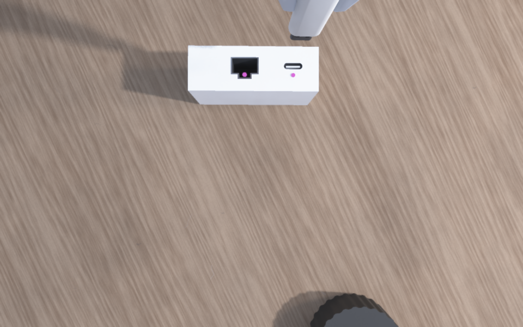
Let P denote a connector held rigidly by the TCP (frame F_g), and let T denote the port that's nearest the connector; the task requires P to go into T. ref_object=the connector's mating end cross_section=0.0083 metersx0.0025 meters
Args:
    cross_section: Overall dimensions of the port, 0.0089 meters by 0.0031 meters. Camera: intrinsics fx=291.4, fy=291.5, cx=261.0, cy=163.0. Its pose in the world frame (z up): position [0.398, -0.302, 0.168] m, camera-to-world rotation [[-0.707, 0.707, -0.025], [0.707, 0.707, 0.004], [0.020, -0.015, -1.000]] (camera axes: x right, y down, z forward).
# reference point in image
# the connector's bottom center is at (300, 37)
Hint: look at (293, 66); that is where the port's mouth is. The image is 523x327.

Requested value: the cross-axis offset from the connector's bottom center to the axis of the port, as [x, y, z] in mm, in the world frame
[0.3, 1.4, 0.0]
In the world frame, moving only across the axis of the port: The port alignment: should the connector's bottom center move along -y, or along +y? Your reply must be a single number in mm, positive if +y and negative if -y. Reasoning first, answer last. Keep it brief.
Move right ≈ 1.1 mm, along [-0.43, 0.90, 0.00]
Move farther from the camera ≈ -0.9 mm, along [-0.90, -0.43, 0.00]
y: 1.1 × 0.9 + -0.9 × -0.43 = 1.4 mm
Final answer: 1.4
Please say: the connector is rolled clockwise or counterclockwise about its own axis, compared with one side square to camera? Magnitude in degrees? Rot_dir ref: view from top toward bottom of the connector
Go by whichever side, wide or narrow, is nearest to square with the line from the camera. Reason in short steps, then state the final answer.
Across its bottom, its midline runs from (289, 37) to (311, 37)
Square to the camera, that would run from (290, 32) to (310, 42)
So it's rolled about 24° counterclockwise
Final answer: counterclockwise, 24°
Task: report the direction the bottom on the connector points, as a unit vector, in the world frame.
[0.03, -0.03, -1.00]
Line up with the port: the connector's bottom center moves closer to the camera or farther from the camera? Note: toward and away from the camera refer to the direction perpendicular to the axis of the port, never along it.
closer
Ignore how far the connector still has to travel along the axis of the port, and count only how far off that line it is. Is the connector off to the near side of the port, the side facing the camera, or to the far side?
far
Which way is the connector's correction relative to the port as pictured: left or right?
Right
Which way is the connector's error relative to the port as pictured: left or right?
Left
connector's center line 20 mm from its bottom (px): (313, 8)
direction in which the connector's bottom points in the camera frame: [-0.07, 0.02, 1.00]
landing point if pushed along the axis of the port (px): (291, 63)
